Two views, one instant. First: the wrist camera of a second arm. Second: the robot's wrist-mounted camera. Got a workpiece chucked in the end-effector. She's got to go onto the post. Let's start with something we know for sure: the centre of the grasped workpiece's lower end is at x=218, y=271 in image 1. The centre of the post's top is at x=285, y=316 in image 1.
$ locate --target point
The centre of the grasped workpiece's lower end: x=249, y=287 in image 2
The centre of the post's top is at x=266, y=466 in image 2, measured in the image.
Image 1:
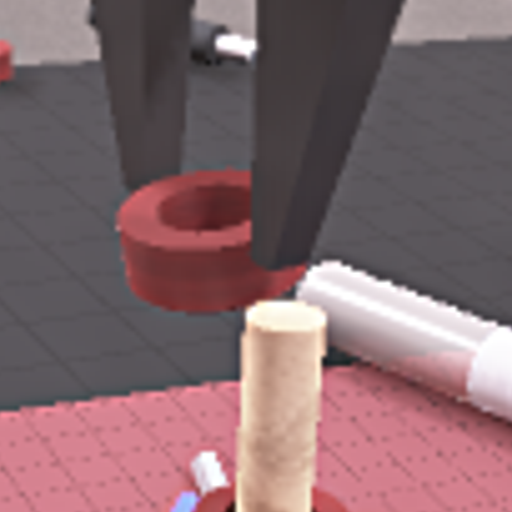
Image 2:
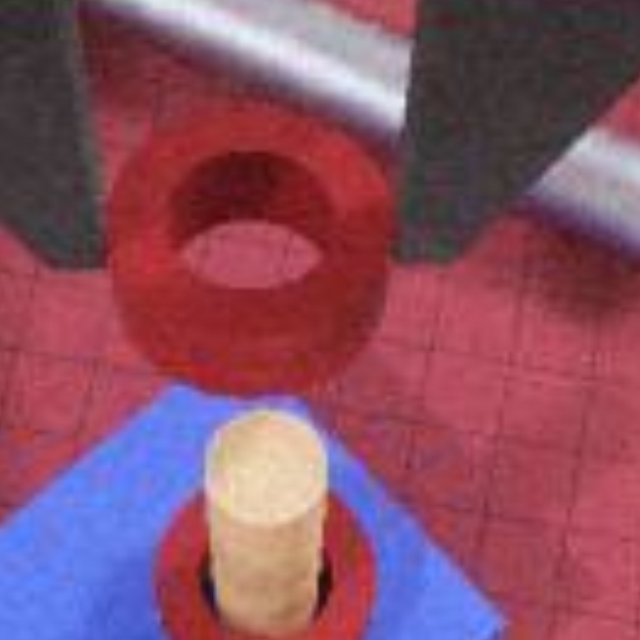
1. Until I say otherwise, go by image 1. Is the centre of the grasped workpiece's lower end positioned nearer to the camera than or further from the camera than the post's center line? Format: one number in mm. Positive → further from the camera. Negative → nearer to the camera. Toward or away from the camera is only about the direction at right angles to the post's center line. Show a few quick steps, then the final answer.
Image 1: lower end at x=218, y=271, post at x=285, y=316
Image 2: lower end at x=249, y=287, post at x=266, y=466
Let g be the gap along the axis, d the offset away from image 1's camera, and s the offset to the right in image 1
s ≈ -7.3 mm
In image 1 it looks 4.0 mm out along the axis: 0.92 g + 0.39 d + 0.01 s = 4.0
In image 2 it looks -1.1 mm across the axis (right is positive): 0.8 d - 0.6 s = -1.1
Solving: g = 7.3 mm, d = -6.8 mm
Answer: -6.8
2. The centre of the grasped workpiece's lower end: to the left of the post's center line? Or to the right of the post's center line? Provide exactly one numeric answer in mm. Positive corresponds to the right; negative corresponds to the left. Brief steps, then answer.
Lower end at x=218, y=271, post at x=285, y=316
Gap along the axis ≈ 7.3 mm
Pushed straight on, it lands at x=214, y=337
Its miss has a component of 69.5 px to the left
Scale that way ≈ 9.55 px/mm
Offset = 69.5 / 9.55 = 7.3 mm
Answer: -7.3
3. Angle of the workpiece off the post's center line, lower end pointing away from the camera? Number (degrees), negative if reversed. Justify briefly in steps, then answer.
If it were straight, the workpiece would be seen about 69° from end-on
It's seen about 63° from end-on
Its upper end leans 69 - 63 = 6° nearer to the camera, so its lower end points further from the camera
Answer: 6
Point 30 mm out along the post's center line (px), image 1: x=304, y=36
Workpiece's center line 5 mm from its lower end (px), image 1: x=212, y=226
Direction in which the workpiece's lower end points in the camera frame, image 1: [0.05, 0.82, 0.57]
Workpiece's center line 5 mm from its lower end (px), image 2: x=250, y=239
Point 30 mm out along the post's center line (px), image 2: x=266, y=261
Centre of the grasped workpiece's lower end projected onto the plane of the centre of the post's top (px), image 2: x=250, y=334
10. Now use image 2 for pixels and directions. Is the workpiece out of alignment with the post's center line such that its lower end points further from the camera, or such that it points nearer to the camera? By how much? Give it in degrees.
Nearer, 11 deg
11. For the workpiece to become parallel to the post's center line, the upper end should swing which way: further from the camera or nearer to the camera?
Nearer
